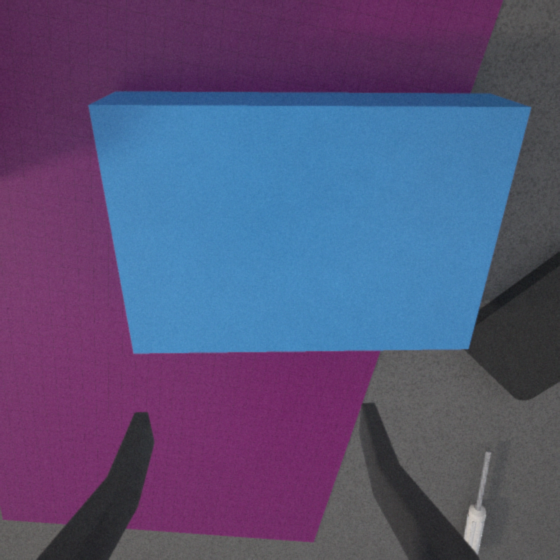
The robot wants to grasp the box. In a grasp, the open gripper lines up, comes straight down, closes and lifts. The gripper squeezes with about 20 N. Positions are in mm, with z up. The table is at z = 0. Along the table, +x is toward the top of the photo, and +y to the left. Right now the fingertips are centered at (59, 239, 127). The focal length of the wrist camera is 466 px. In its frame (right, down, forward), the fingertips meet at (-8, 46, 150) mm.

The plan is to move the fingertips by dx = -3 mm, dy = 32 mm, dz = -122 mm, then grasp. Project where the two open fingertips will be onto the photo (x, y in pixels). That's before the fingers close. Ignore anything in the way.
(140, 263) and (262, 258)

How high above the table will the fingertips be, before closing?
5 mm

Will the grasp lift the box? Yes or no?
No
